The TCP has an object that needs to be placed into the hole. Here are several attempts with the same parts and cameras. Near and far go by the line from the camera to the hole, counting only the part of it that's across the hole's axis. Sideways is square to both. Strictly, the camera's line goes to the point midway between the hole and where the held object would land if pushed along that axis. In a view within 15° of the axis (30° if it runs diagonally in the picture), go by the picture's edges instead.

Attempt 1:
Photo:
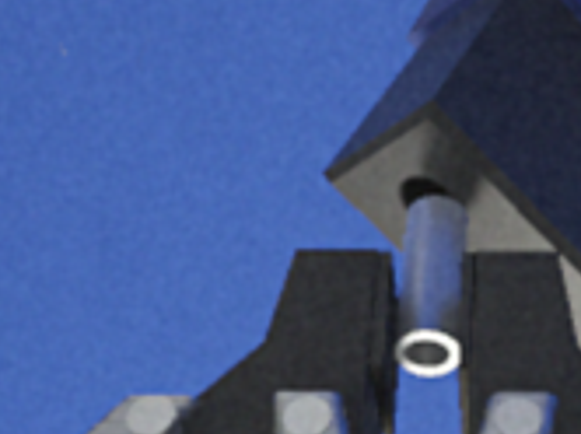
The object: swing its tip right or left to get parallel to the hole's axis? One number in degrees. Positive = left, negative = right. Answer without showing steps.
-19

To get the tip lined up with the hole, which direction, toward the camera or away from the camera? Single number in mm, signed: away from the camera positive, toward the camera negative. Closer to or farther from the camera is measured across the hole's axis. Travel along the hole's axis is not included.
2

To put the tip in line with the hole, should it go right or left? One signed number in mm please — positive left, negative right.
2
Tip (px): (437, 218)
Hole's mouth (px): (427, 201)
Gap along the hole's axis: 3 mm

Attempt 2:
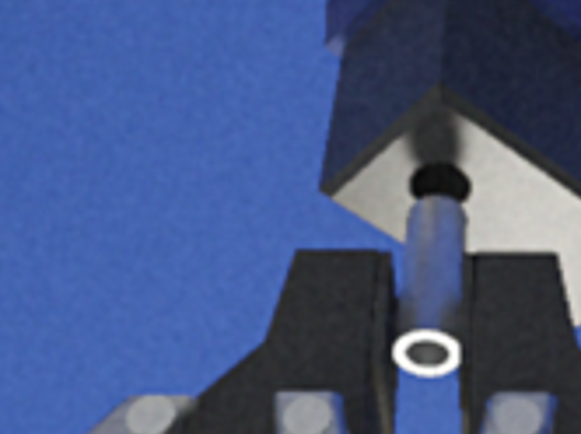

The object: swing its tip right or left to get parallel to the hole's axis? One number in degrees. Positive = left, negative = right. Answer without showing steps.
0

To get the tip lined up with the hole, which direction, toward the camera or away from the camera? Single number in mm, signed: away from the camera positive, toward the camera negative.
0

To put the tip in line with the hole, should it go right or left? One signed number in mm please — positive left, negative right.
0
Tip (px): (437, 218)
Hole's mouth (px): (440, 186)
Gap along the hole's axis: 6 mm

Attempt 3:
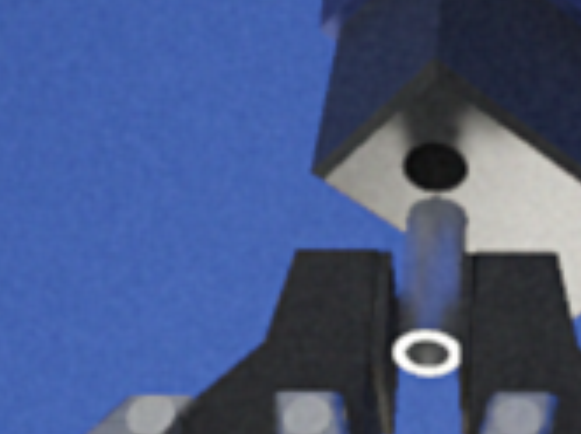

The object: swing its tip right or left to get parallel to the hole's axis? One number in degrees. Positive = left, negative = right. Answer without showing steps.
-1

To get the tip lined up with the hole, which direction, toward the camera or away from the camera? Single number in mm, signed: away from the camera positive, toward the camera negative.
-4

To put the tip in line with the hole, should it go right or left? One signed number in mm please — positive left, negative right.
1
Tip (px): (437, 218)
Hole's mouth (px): (435, 168)
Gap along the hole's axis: 5 mm

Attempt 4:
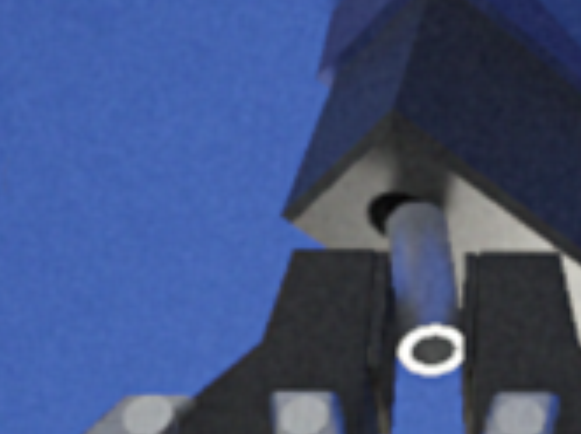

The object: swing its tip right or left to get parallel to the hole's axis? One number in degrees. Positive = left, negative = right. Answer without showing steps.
-14

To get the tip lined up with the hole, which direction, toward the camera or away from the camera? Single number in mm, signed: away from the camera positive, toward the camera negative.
1

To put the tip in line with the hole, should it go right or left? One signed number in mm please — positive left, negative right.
3
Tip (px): (417, 226)
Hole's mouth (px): (398, 217)
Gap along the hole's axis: 2 mm

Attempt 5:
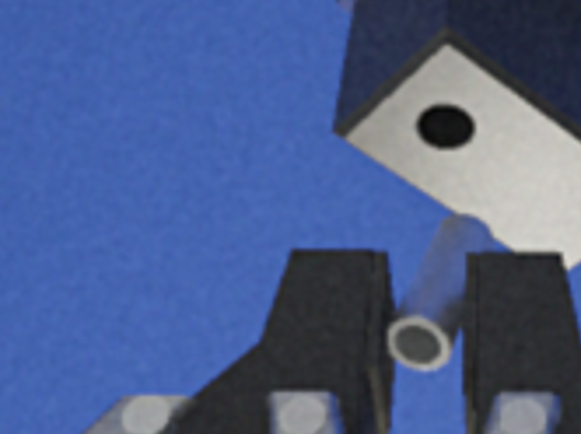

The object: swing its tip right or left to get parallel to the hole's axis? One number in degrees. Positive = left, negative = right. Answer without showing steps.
13

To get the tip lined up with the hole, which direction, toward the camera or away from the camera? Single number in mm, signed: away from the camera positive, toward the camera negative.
0

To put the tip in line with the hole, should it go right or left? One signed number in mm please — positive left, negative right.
4
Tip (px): (465, 238)
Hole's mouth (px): (445, 127)
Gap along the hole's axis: 21 mm
